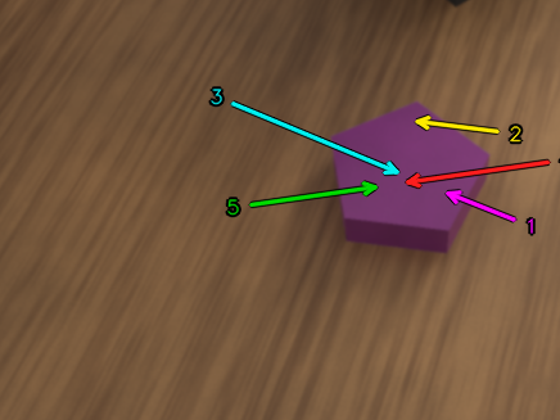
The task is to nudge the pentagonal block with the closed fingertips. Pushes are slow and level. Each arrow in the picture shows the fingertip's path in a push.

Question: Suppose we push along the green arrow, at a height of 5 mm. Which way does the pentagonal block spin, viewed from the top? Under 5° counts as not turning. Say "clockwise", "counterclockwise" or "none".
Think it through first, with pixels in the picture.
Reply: The push goes from [251, 204] to [374, 187].
In the picture, it goes mostly right.
The center of mass is at [406, 178]. Projected to the push's height, it's at [405, 182].
The push's line passes through the center of mass.
Pushing right, through the center of mass, slides it with almost no turn.
Answer: none
